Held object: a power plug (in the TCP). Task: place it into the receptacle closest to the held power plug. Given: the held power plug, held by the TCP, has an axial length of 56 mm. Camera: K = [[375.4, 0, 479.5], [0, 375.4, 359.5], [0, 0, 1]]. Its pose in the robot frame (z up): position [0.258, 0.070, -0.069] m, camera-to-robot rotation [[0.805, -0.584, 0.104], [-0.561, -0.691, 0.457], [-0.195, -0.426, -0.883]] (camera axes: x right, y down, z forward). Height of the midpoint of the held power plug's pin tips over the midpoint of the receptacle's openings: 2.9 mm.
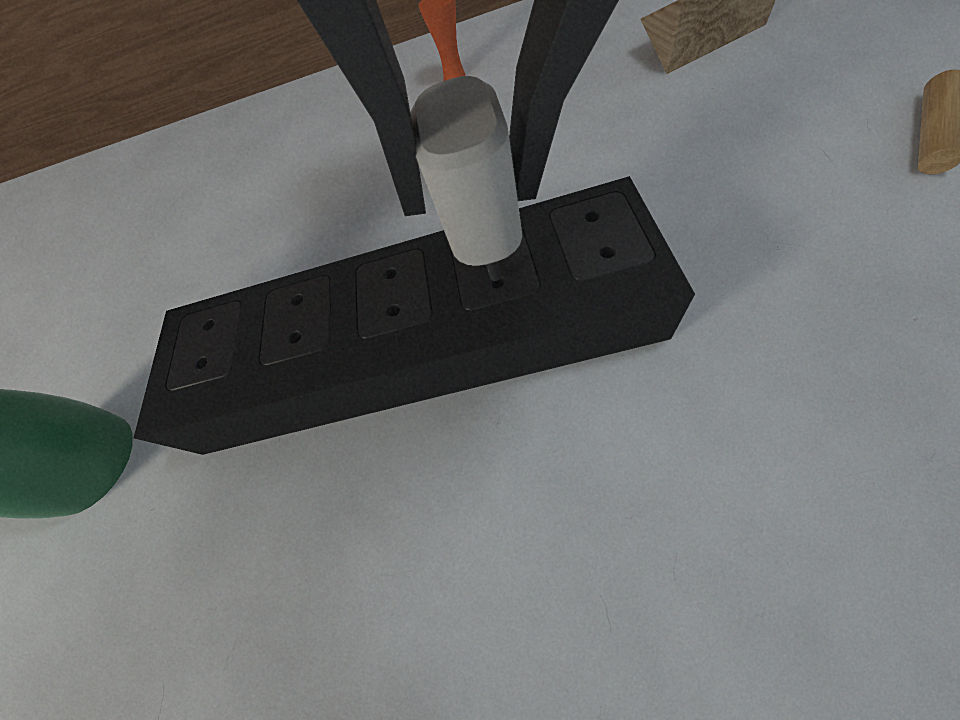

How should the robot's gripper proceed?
It's lined up and straight, so guide it straight in.
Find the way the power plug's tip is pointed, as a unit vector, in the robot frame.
[0.00, 0.00, -1.00]
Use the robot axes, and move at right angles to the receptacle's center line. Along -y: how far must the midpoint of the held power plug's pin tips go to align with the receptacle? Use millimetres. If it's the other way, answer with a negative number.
0
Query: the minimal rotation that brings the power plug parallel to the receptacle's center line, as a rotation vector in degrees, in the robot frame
[0, 0, 0]
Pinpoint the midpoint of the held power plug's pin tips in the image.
[491, 258]
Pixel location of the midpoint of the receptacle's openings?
[492, 263]
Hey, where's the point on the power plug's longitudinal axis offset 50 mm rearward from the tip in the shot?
[459, 134]
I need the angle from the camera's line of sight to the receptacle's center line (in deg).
41°
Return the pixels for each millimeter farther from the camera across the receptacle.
2.0
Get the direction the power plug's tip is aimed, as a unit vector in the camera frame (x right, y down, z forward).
[0.20, 0.43, 0.88]
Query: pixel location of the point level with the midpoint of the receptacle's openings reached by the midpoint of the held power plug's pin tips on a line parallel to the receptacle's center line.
[492, 263]
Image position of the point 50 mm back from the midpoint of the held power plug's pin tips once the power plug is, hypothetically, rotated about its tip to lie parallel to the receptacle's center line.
[459, 134]
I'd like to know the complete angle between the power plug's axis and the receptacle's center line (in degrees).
0°
